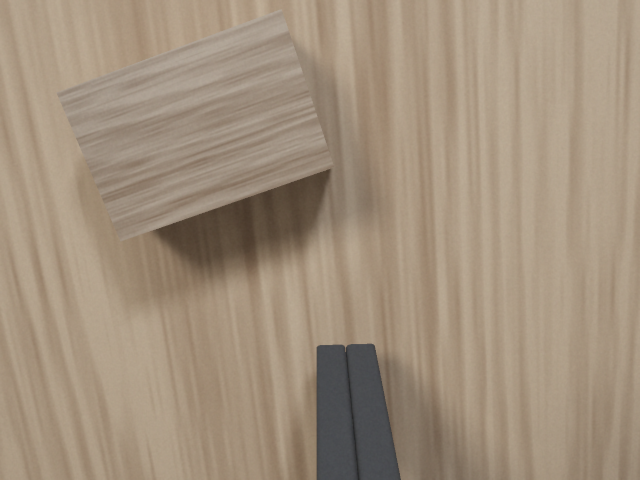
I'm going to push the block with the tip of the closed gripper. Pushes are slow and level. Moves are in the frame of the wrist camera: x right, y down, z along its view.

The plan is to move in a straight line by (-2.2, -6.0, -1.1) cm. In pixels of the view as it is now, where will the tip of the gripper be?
(259, 146)

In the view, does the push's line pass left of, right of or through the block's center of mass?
Right of it

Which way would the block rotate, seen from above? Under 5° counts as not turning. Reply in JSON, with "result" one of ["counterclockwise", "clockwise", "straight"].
{"result": "counterclockwise"}

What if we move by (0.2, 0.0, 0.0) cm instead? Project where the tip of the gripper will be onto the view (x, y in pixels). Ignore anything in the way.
(351, 372)

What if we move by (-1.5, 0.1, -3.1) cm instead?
(282, 422)
